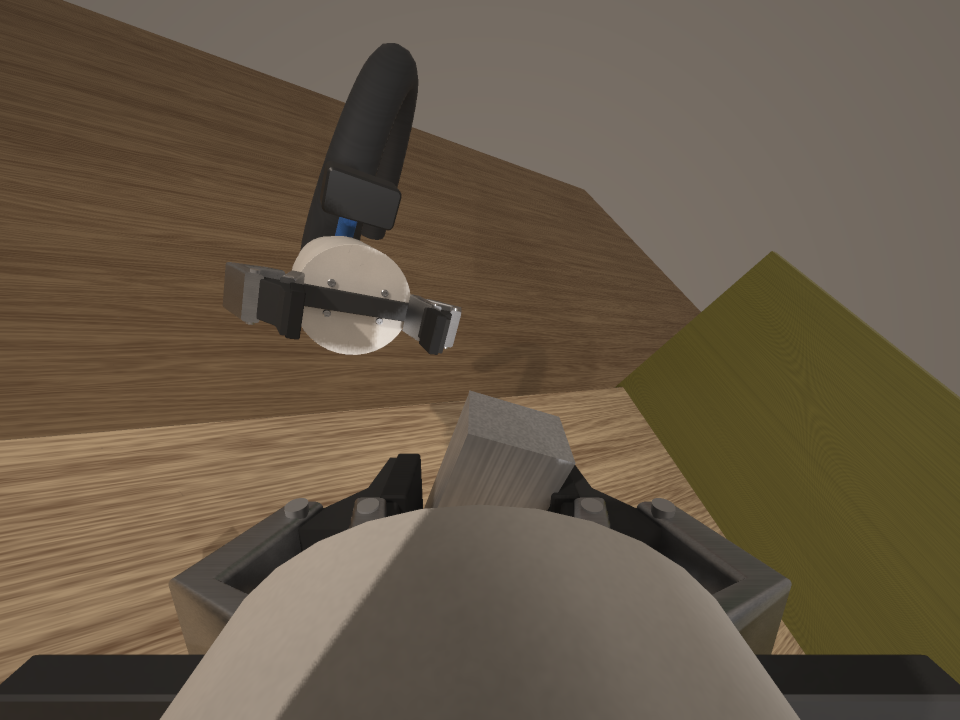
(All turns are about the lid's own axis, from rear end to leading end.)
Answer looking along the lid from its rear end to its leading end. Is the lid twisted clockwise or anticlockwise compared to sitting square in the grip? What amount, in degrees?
19 degrees clockwise
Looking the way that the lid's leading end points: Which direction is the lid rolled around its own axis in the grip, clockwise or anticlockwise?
Clockwise
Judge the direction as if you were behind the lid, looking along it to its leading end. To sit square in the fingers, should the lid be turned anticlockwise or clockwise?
Anticlockwise
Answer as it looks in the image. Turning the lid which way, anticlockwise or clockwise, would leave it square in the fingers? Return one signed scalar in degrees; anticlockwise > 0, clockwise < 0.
19
